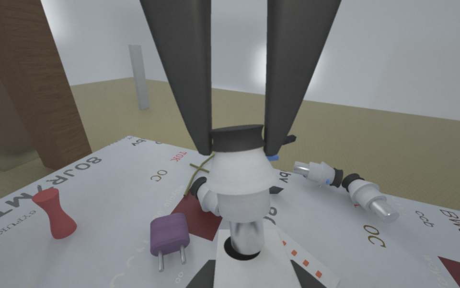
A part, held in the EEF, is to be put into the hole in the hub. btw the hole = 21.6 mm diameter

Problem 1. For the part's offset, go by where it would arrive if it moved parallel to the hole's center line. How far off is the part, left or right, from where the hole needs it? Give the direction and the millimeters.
3.2 mm right

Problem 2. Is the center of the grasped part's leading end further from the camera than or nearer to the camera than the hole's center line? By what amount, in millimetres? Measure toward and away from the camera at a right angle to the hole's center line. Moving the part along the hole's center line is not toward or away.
1.2 mm nearer

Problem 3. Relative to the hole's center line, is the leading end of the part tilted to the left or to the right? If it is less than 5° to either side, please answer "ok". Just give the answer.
Right

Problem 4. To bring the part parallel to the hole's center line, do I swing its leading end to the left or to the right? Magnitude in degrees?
6° left
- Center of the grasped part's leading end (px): (248, 242)
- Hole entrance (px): (242, 245)
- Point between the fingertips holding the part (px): (237, 153)
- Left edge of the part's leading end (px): (232, 243)
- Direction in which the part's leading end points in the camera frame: [0.11, 0.98, 0.16]
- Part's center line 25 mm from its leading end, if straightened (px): (248, 201)
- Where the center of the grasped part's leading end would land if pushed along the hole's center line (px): (247, 247)
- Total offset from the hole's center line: 3.4 mm
